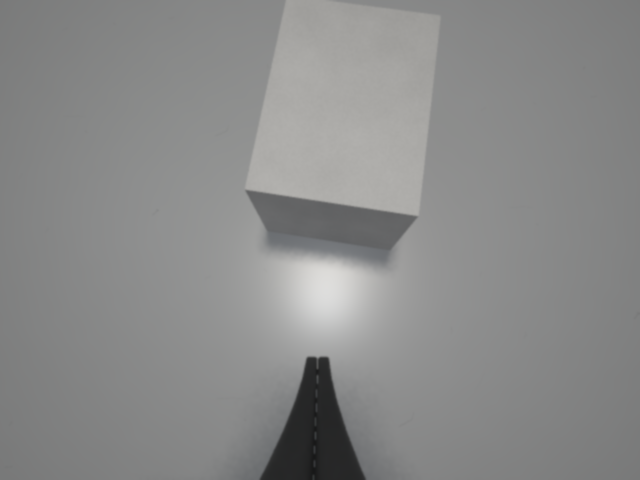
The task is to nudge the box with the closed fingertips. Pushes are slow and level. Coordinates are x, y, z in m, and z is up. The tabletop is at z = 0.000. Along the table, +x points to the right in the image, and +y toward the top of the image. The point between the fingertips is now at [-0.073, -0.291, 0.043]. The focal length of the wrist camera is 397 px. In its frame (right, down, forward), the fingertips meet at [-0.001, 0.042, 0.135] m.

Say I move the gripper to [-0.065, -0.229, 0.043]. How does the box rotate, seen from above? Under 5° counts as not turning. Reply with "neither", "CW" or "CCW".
neither

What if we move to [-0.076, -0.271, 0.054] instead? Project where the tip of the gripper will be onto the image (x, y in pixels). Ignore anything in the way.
[308, 303]

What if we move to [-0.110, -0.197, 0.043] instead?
[223, 115]

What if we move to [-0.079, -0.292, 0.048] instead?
[299, 367]

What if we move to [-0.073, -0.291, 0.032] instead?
[318, 362]

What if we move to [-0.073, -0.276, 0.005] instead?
[318, 322]

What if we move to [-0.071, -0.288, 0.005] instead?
[323, 350]

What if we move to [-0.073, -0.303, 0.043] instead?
[317, 402]

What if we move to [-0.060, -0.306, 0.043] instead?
[357, 411]
